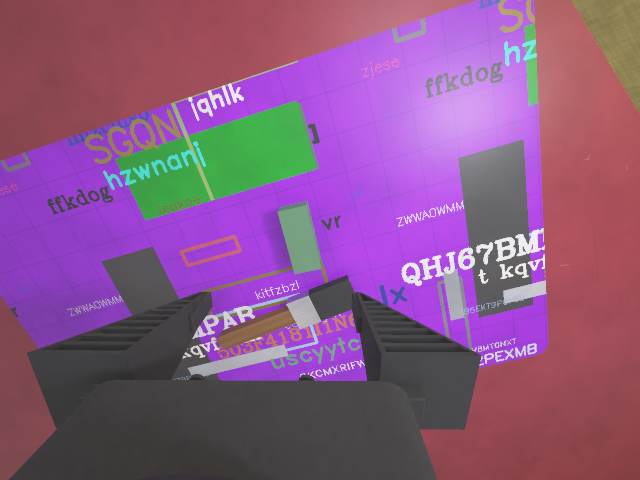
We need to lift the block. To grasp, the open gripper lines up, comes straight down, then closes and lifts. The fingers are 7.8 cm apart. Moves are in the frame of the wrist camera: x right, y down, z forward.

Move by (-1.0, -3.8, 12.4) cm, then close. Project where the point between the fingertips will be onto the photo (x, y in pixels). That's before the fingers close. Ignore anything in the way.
(289, 235)

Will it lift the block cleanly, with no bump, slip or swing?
Yes.
